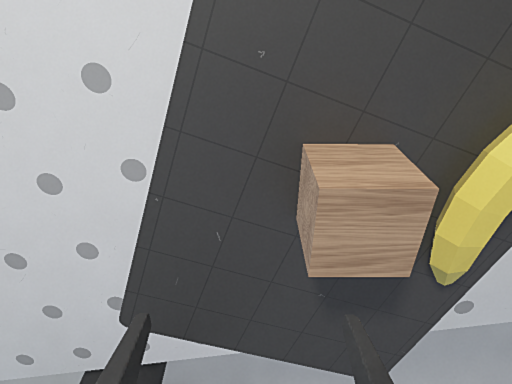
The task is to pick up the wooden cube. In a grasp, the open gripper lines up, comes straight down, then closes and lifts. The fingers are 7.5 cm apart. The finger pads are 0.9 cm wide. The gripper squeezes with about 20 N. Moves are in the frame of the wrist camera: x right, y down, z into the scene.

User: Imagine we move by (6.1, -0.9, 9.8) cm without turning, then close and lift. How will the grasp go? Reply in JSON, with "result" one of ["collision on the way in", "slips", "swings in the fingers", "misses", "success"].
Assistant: {"result": "misses"}

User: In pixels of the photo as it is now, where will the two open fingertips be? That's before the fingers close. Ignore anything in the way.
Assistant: (285, 249) and (392, 250)

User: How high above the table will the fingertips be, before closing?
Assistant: 2.0 cm
